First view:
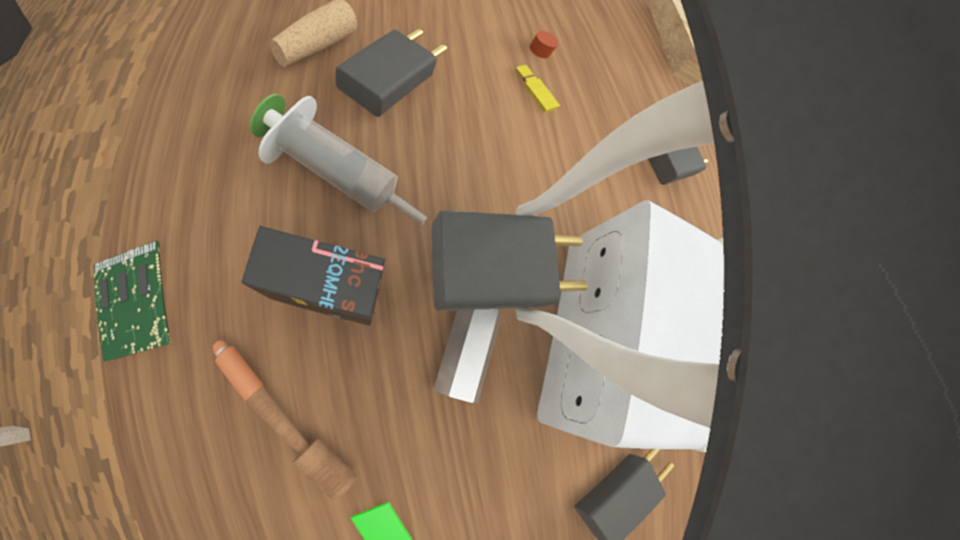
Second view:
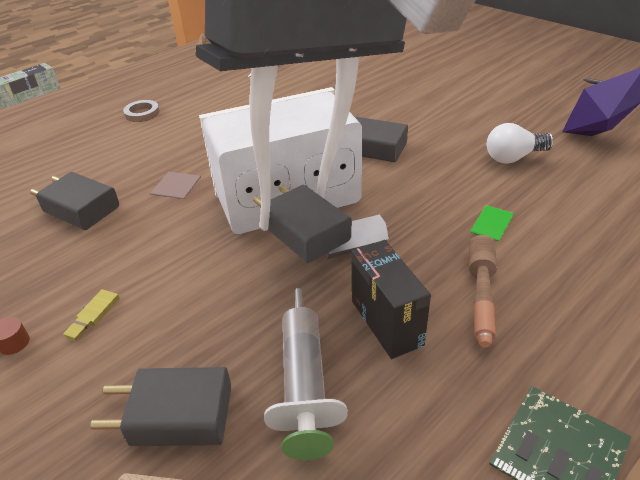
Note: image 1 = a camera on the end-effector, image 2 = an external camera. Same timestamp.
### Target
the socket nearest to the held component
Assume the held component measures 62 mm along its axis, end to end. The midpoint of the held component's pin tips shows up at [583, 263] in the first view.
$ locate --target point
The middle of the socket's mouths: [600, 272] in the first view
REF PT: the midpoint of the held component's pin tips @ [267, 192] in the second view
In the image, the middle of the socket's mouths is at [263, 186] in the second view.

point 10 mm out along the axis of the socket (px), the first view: [581, 265]
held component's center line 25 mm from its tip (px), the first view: [529, 262]
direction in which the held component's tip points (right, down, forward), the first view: [0.94, 0.00, 0.33]
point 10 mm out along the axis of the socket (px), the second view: [267, 194]
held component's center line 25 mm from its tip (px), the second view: [291, 210]
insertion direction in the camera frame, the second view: [-0.36, -0.60, 0.72]
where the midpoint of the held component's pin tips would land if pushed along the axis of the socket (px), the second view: [263, 183]
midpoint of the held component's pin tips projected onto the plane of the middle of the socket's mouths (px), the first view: [603, 271]
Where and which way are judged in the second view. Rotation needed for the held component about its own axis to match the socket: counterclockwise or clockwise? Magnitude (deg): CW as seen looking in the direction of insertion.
1° counterclockwise
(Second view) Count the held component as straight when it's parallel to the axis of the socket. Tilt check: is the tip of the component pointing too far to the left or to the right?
left
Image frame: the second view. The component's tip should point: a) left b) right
b
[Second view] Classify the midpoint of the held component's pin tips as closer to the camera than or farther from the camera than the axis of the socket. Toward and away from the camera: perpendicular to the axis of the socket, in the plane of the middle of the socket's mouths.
closer
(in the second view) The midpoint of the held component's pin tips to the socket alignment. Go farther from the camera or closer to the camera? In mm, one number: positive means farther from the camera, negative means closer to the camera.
+2.1
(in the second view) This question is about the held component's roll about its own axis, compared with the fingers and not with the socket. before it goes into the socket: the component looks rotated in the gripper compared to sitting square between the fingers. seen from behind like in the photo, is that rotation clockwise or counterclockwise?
counterclockwise
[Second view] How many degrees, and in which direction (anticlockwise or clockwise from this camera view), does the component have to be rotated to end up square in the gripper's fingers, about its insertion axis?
11°, clockwise
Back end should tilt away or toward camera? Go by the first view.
away
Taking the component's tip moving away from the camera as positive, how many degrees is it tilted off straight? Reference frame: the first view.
7°
